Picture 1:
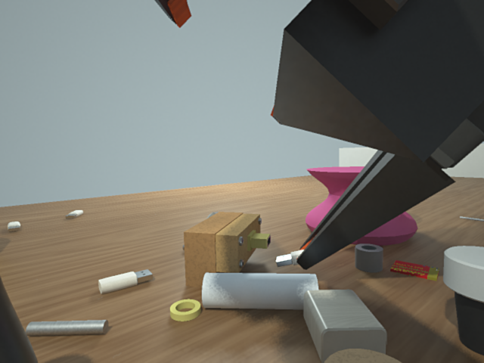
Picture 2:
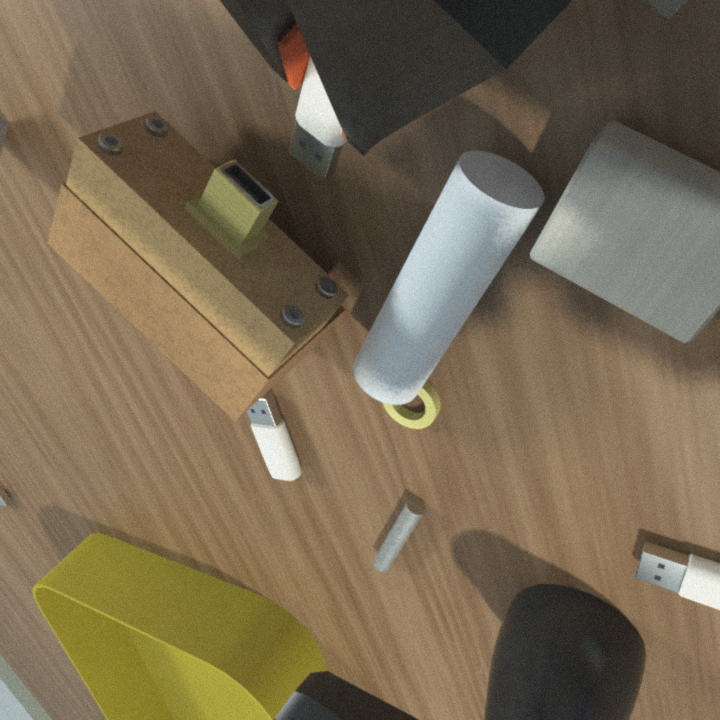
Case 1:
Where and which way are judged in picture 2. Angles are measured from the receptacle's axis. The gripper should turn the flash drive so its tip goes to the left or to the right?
So the tip goes to the left.

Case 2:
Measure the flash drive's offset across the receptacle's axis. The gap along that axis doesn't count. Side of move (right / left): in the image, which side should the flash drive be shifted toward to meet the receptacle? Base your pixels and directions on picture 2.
Left

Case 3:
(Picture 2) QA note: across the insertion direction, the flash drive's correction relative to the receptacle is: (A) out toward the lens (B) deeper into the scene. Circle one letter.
A

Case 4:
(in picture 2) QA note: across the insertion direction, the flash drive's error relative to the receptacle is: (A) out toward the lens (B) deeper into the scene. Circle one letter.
B

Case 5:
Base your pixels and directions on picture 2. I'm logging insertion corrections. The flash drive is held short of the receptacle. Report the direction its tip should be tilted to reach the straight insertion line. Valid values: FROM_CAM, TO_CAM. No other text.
TO_CAM
